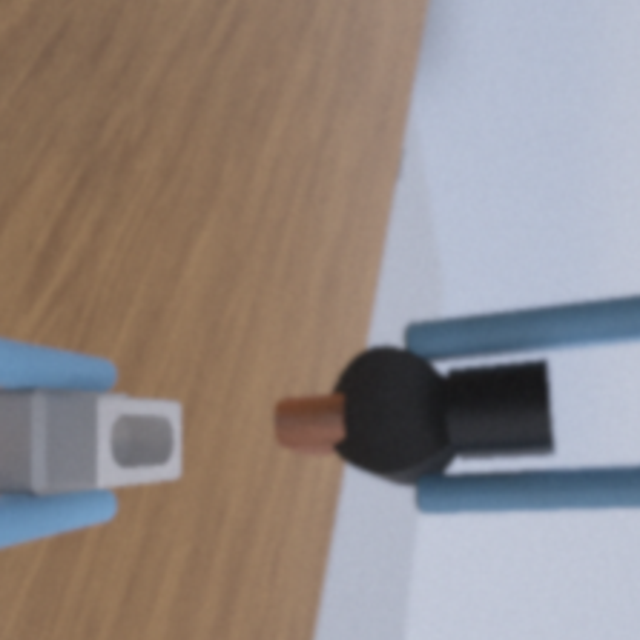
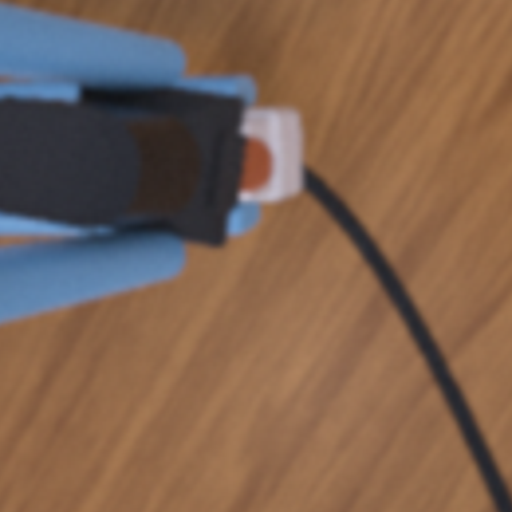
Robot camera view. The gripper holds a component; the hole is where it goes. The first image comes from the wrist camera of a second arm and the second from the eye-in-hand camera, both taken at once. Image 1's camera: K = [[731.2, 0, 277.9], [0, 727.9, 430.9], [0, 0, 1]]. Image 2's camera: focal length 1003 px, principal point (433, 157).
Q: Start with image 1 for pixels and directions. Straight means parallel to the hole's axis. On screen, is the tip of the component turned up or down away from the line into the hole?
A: down

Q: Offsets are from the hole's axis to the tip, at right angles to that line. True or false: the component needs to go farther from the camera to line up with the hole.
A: False

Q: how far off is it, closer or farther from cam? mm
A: farther, 16.5 mm

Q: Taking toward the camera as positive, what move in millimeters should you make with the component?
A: 16.5 mm

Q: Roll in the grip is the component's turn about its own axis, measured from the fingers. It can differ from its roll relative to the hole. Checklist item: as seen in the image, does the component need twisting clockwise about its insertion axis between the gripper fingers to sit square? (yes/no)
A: No

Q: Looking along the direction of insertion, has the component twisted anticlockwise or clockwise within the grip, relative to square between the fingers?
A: clockwise

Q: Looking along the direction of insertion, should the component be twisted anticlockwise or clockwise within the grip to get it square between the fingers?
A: anticlockwise

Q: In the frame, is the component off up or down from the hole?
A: up

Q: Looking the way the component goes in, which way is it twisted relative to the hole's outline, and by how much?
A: Clockwise, 9°

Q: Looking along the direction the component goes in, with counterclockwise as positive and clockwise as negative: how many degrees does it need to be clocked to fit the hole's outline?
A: 9°

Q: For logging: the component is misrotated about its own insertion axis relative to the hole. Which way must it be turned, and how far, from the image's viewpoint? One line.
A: counterclockwise 9 degrees
